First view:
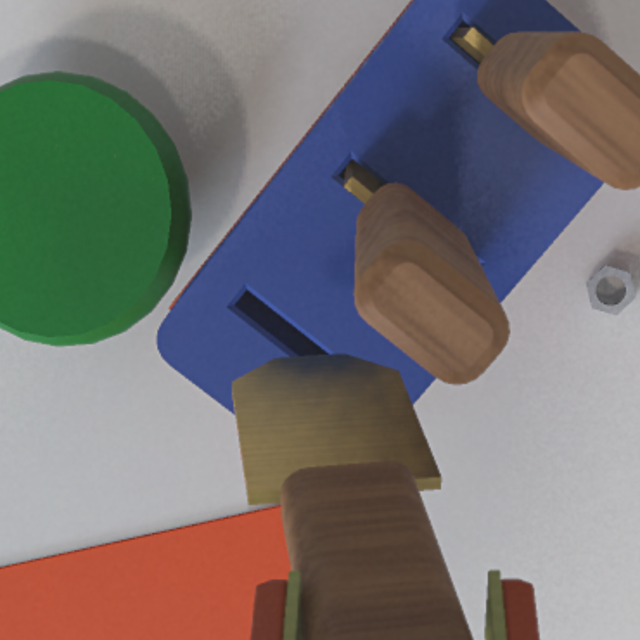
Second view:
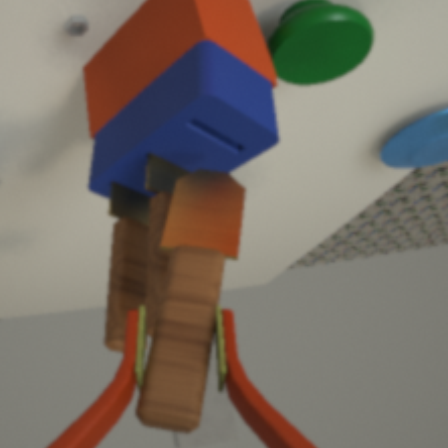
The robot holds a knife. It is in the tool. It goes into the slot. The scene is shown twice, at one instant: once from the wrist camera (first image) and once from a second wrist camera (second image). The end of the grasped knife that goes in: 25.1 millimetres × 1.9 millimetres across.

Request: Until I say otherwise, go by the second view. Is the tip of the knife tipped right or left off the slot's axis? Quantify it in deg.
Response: right, 7.8°
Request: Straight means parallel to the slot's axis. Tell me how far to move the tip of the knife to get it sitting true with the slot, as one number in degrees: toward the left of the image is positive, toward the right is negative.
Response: 7.8°
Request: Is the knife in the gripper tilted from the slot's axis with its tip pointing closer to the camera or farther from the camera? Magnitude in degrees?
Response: farther, 12.9°
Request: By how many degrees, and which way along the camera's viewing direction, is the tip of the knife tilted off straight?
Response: 12.9° away from the camera
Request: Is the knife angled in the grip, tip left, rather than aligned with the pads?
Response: no
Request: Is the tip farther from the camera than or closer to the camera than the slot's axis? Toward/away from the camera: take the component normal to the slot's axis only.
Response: farther
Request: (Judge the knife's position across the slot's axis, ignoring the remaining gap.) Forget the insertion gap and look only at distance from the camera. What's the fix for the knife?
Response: Move it toward the camera.
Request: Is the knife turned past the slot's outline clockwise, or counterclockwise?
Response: counterclockwise
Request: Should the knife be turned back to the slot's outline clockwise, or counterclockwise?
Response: clockwise
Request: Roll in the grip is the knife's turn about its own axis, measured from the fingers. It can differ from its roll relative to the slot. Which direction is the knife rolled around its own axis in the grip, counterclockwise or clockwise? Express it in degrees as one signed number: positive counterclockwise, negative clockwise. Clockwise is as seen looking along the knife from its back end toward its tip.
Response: -1.2
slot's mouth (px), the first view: (303, 348)
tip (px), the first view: (309, 358)
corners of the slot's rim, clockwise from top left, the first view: (246, 290), (372, 389), (359, 404), (233, 306)
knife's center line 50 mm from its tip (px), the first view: (359, 540)
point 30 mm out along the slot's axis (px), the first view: (294, 397)
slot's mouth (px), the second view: (217, 137)
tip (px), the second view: (213, 171)
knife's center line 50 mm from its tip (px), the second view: (193, 282)
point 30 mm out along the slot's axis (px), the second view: (219, 203)
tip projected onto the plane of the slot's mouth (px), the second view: (212, 140)
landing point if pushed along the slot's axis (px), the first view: (313, 336)
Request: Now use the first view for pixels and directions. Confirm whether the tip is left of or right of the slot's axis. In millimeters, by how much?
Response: right, 1.6 mm
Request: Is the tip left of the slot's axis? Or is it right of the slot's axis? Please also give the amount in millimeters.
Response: right, 1.6 mm
